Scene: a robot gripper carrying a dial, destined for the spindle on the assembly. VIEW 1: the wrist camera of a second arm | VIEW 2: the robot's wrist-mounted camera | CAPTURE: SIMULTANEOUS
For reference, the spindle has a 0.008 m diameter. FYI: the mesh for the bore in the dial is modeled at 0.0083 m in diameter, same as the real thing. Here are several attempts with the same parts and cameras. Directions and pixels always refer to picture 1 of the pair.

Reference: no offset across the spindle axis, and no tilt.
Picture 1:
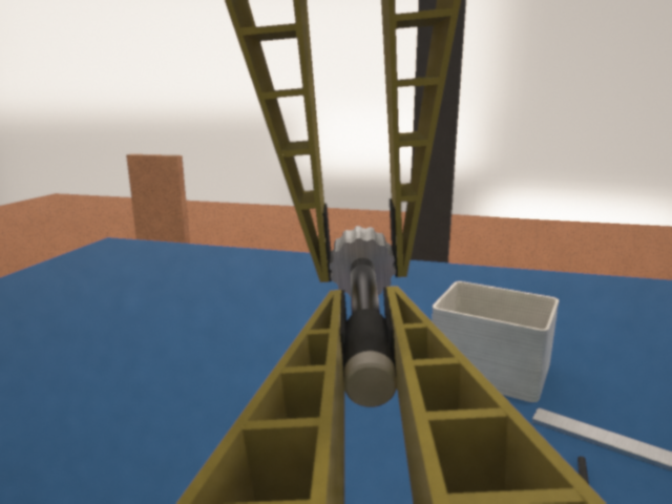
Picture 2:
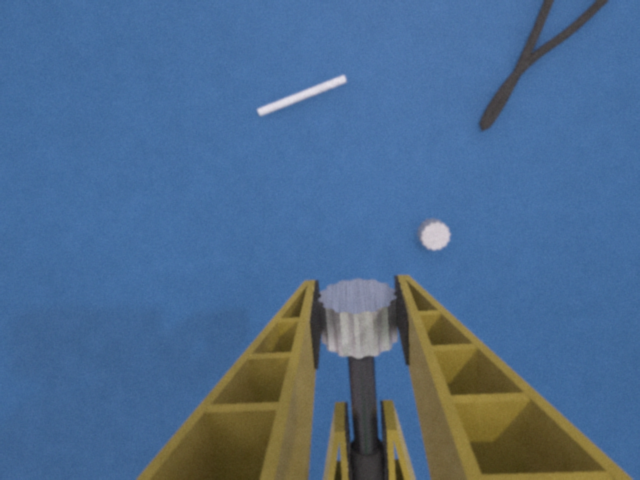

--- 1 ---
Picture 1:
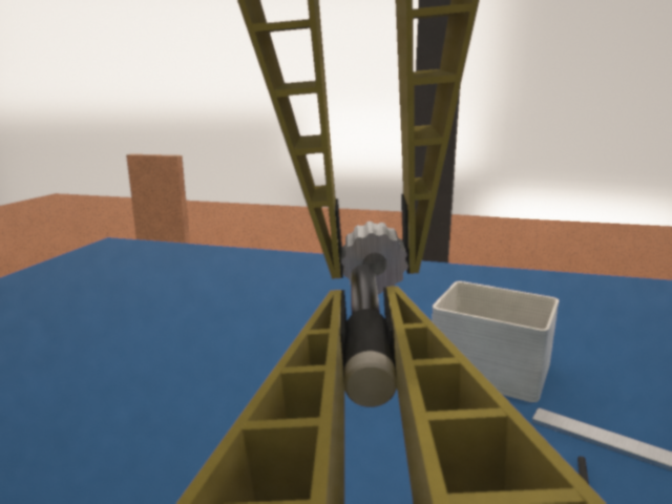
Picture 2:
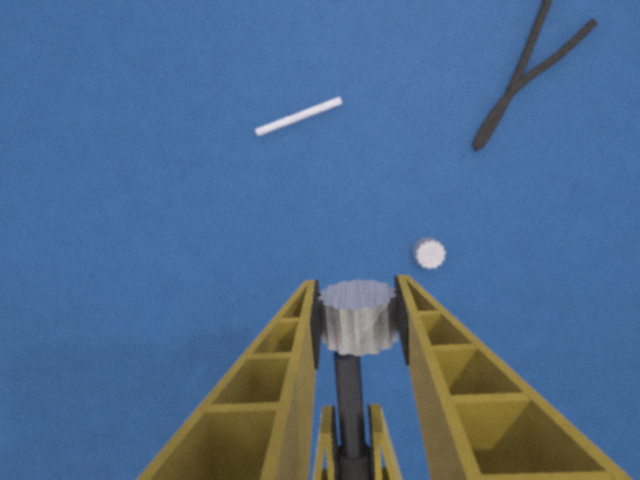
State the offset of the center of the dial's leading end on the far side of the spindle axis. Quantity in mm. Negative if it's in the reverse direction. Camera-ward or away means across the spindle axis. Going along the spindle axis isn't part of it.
-1.2
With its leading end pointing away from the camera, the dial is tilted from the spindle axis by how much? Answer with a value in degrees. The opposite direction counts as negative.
0
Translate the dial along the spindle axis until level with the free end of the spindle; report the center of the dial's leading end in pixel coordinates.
[375, 271]

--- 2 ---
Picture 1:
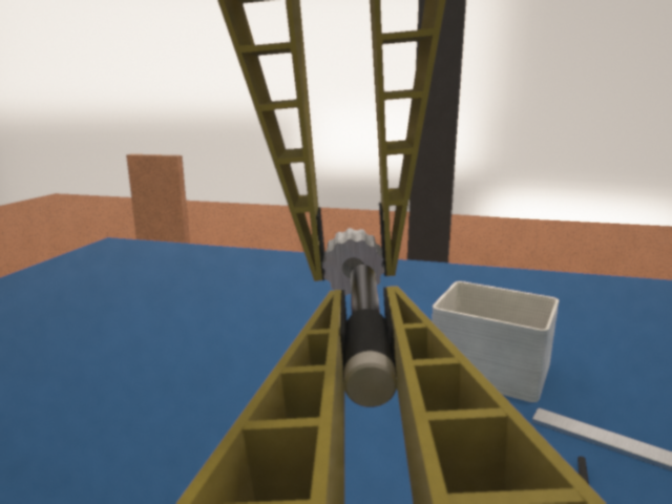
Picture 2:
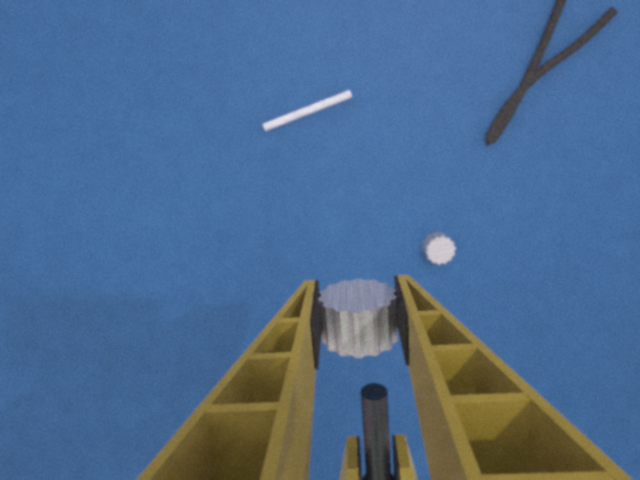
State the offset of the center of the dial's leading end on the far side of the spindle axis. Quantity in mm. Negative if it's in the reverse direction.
3.8
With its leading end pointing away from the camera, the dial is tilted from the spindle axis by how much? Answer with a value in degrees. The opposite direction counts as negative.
-1
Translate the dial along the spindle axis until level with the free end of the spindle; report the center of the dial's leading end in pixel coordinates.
[353, 287]

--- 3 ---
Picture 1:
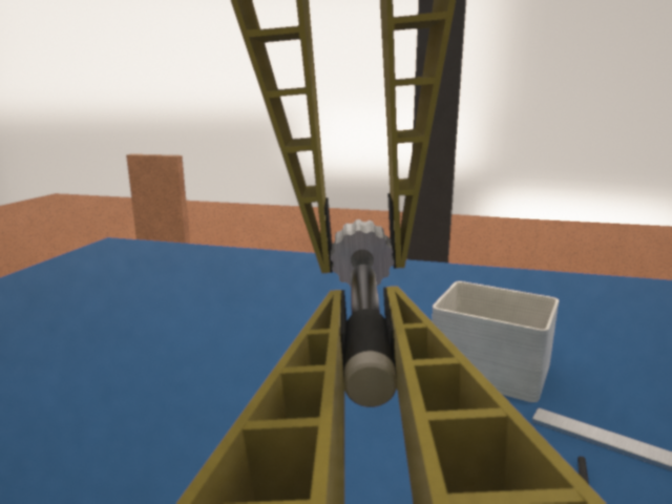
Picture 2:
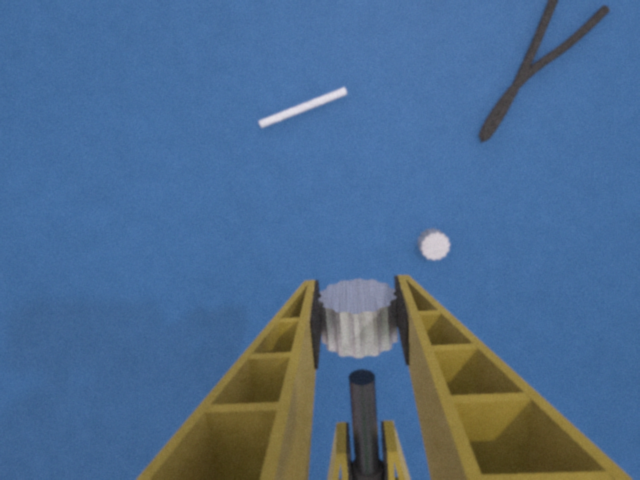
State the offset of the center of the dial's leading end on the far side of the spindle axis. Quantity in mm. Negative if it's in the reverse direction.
-0.1
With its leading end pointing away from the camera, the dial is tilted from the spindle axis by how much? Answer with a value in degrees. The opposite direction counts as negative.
0
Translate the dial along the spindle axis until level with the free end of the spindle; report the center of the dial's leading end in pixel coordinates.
[363, 275]

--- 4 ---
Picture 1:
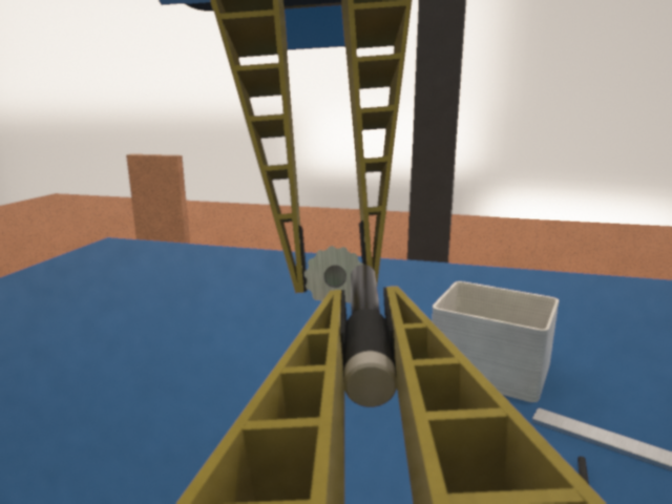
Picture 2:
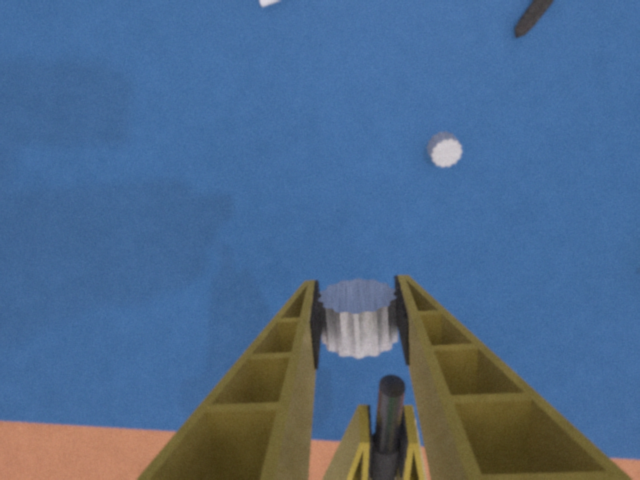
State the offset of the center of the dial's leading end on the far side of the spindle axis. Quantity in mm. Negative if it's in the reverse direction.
6.8
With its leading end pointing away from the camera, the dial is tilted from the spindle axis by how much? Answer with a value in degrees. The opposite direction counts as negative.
-20
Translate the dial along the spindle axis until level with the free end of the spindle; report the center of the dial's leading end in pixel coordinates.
[333, 294]
